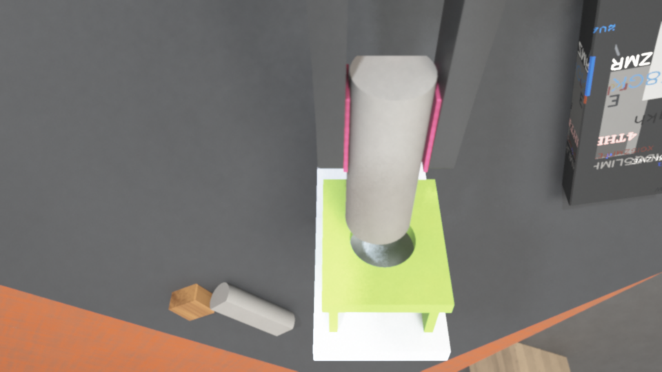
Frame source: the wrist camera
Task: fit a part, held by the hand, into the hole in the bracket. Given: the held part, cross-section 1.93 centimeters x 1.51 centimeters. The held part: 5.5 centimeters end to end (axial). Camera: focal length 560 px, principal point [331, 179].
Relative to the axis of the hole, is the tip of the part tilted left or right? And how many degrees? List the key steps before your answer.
Tip at [377, 217]
50 mm back along its center line: [391, 87]
If it were straight, that would be at [391, 87]
The difference has a component of 0.2 px left
At about 4.42 px/mm, that's 0.2 / 4.42 = 0.0 mm
Its tail end leans asin(0.0 / 50) = 0° that way
So: 0 degrees
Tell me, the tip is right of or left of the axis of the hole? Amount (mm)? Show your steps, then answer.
Tip at [377, 217], hole at [382, 238]
Gap along the axis ≈ 10.9 mm
Pushed straight in, it lands at [375, 237]
Its miss has a component of 7.2 px left
Scale that way ≈ 3.24 px/mm
Offset = 7.2 / 3.24 = 2.2 mm
So: 2.2 mm left
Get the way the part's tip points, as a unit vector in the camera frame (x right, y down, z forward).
[0.00, 0.64, 0.77]
